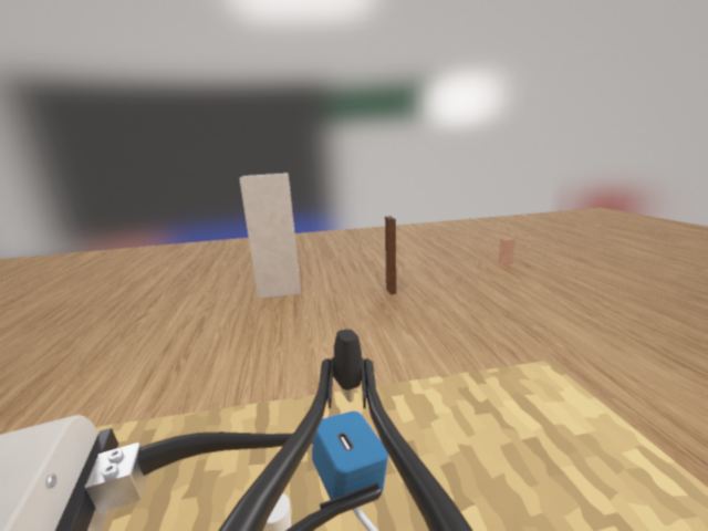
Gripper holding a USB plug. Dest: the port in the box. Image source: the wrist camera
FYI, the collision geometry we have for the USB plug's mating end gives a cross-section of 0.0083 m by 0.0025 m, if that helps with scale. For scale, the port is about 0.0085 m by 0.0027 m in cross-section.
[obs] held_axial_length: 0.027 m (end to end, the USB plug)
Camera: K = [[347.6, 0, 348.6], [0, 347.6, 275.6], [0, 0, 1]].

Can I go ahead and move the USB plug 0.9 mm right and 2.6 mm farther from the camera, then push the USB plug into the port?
Not yet. Swing the USB plug's rear end 4 degrees right and 2 degrees farther from the camera, pivoting on its tip. Then make that move, and slide it straight in.

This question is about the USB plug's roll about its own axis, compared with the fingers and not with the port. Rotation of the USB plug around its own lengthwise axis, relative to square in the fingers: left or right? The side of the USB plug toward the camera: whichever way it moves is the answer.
Right

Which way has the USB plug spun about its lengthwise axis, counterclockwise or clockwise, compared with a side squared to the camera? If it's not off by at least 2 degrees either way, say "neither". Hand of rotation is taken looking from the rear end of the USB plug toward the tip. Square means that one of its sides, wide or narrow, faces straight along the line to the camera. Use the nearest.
Counterclockwise
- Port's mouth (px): [345, 441]
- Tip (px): [347, 396]
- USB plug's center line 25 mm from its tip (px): [347, 339]
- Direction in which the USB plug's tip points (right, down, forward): [-0.01, 0.94, 0.34]
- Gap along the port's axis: 24.3 mm
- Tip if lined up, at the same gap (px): [349, 392]
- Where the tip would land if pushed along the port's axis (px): [342, 446]
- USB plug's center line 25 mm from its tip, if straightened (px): [352, 338]
